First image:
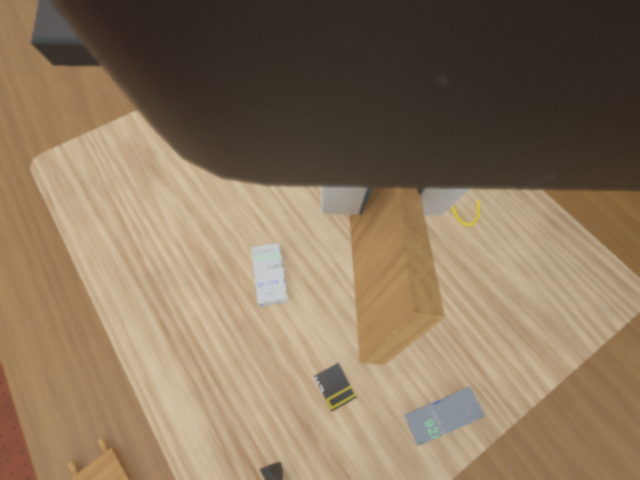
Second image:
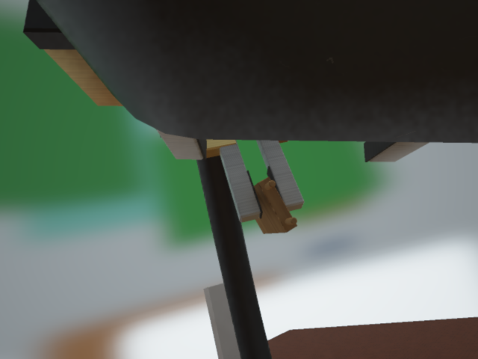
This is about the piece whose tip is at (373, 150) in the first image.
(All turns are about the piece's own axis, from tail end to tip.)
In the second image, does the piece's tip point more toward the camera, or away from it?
toward

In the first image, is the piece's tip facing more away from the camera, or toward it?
away

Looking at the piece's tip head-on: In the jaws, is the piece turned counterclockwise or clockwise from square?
counterclockwise
